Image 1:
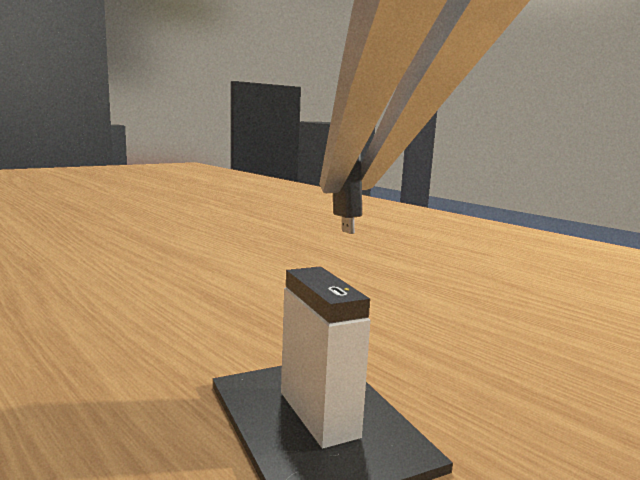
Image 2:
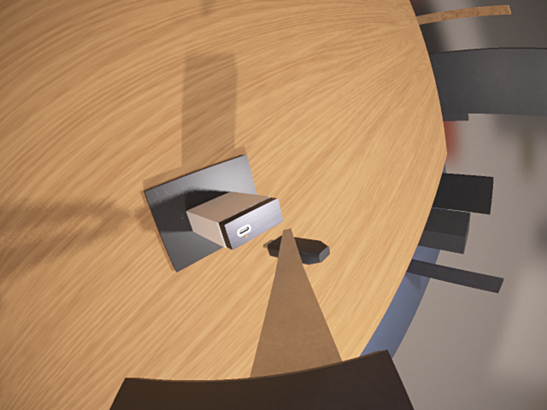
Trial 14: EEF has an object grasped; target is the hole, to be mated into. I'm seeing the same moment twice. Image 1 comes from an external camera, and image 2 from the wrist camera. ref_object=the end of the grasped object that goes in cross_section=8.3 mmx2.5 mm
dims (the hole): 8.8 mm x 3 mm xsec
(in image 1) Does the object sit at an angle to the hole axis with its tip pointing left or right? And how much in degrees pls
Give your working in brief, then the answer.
Tip at [348, 232]
20 mm back along its center line: [346, 183]
If it were straight, that would be at [351, 183]
The difference has a component of 4.6 px left
At about 2.52 px/mm, that's 4.6 / 2.52 = 1.8 mm
Its tail end leans asin(1.8 / 20) = 5° that way, so its tip points right
Answer: Right, 5°
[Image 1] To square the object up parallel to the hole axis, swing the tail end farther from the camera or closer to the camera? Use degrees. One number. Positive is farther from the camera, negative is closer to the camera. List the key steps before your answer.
If it were straight, the object would be seen about 77° from end-on
It's seen about 79° from end-on
Its tail end leans 79 - 77 = 2° farther from the camera, so its tip points closer to the camera
Answer: -2
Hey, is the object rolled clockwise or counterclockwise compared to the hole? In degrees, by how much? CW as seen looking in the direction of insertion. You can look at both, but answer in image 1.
0°
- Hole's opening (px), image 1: [337, 291]
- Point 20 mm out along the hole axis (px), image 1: [340, 245]
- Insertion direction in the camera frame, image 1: [-0.05, 0.97, 0.24]
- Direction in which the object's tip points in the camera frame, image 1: [0.04, 0.98, 0.20]
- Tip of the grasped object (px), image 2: [267, 243]
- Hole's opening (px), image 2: [244, 230]
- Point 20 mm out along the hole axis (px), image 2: [263, 236]
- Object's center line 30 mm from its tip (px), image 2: [309, 251]
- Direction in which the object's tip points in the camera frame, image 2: [-0.70, -0.02, 0.72]
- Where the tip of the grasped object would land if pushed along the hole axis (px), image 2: [242, 234]
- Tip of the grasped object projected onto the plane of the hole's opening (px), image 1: [344, 292]
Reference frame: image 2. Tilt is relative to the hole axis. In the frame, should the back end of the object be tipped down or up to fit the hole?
down
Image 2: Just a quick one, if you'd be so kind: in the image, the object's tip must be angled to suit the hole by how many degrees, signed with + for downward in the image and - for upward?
-6°
